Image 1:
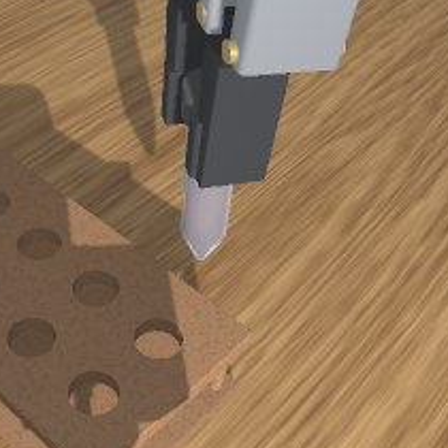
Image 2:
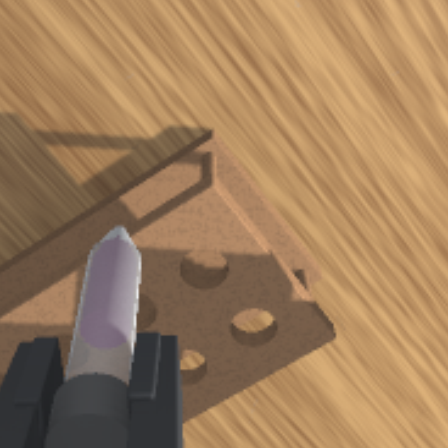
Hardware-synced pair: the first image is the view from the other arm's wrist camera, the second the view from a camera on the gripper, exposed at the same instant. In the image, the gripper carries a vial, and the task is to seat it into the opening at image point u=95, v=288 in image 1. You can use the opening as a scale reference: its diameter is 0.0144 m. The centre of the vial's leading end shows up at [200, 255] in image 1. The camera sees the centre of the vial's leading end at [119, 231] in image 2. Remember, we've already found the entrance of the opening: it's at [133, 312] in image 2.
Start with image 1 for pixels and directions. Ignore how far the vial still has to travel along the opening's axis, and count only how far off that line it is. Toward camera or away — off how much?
10 mm away from the camera.
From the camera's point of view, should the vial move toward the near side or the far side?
Toward the near side.
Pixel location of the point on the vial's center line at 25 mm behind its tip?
[206, 199]
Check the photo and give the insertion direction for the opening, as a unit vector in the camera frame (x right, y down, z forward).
[0.04, 0.60, 0.80]
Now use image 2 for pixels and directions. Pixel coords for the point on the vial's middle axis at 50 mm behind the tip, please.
[98, 379]
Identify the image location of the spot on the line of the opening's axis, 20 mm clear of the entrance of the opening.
[125, 362]
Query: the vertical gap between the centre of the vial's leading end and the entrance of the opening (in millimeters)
7 mm
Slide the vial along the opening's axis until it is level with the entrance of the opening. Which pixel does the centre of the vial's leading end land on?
[122, 217]
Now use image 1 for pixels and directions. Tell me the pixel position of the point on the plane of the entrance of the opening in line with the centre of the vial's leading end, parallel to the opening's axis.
[198, 270]
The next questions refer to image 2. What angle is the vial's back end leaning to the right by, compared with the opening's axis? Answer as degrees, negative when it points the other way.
2.7
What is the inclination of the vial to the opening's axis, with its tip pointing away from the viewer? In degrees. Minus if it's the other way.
-2.0
